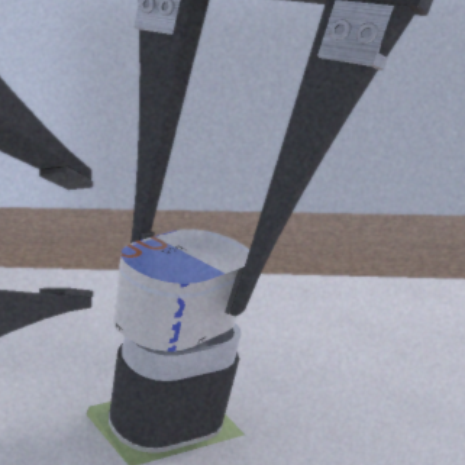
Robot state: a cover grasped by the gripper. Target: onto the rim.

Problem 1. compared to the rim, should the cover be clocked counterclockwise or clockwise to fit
clockwise
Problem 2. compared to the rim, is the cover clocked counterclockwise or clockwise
counterclockwise
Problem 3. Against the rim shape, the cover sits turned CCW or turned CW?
CCW
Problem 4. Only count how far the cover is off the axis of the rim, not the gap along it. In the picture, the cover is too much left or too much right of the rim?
Too much left
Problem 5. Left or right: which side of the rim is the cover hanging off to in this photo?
left
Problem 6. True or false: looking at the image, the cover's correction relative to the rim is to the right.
True
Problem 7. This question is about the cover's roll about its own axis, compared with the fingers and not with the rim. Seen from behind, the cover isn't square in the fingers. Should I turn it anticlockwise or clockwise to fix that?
anticlockwise
